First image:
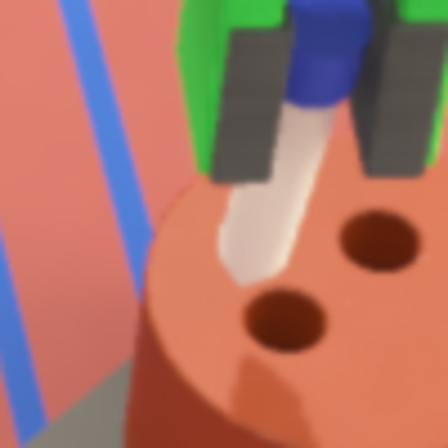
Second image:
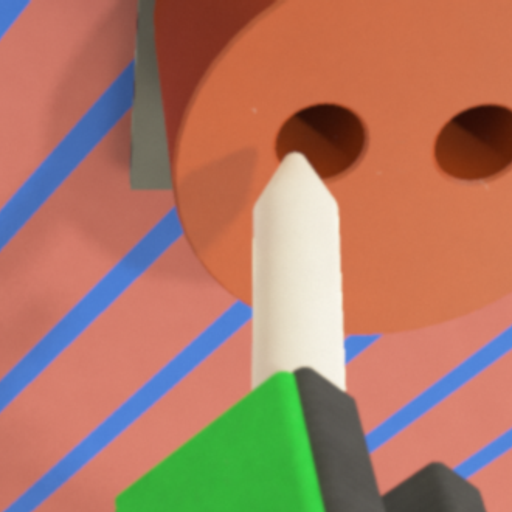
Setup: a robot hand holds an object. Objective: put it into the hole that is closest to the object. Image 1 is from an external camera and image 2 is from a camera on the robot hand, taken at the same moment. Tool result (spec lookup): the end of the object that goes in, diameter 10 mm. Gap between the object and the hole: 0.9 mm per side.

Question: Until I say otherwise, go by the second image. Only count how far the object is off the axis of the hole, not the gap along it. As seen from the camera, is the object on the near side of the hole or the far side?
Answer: near
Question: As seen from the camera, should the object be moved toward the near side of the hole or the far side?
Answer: far
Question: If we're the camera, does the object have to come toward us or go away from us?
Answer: away from us
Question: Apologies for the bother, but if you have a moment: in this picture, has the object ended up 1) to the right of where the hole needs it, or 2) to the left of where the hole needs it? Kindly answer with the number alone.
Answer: 2
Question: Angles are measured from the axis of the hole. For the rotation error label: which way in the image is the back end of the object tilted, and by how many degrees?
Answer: Left, 8.3°
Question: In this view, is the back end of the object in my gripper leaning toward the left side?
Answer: Yes
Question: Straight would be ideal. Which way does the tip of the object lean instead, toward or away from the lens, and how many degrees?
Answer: Toward the lens, 6.6°
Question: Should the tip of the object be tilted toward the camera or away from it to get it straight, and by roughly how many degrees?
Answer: Away from the camera, 6.6°
